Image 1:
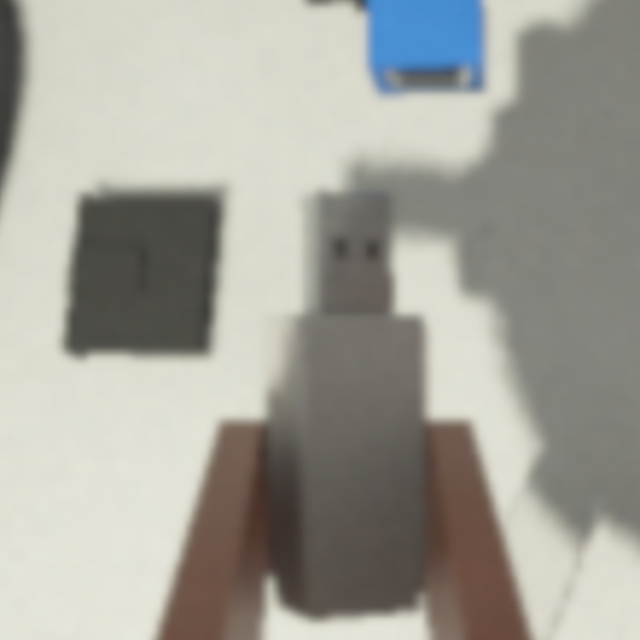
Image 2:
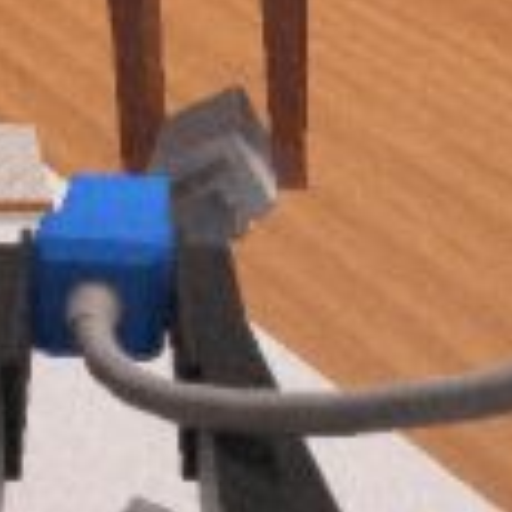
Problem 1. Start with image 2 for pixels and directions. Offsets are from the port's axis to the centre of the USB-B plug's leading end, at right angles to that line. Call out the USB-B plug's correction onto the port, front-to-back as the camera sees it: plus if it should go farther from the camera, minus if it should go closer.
-3 mm
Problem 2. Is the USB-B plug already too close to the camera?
No
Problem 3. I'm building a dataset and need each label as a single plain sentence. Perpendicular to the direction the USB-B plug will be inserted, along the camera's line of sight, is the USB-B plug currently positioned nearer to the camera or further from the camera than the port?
It is positioned further from the camera.
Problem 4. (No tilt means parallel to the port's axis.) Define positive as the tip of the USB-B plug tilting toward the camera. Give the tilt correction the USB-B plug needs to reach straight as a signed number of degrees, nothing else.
-3
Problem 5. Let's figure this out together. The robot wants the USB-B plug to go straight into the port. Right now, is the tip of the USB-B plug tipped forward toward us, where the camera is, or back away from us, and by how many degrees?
Forward toward us, 3 degrees.
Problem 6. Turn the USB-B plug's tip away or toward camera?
away
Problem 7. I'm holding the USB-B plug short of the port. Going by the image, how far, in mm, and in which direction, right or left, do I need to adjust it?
10 mm, left
